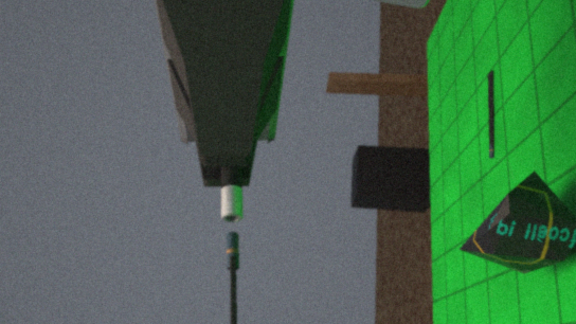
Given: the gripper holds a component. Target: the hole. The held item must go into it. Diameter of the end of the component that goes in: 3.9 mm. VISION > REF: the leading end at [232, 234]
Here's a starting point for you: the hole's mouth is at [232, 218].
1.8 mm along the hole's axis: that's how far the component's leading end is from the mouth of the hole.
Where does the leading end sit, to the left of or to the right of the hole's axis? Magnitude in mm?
right, 0.1 mm

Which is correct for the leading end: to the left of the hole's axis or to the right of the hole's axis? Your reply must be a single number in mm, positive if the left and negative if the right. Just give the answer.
-0.1

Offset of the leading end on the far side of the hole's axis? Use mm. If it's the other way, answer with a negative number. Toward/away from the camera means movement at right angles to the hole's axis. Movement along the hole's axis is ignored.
8.2

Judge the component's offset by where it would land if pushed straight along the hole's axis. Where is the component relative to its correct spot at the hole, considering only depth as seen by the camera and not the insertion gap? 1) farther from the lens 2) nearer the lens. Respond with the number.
1
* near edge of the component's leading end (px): [232, 231]
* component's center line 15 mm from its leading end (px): [233, 277]
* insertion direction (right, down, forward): [0.00, -0.91, 0.41]
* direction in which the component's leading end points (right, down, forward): [0.00, -0.91, 0.41]
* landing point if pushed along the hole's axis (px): [232, 228]
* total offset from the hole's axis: 8.2 mm
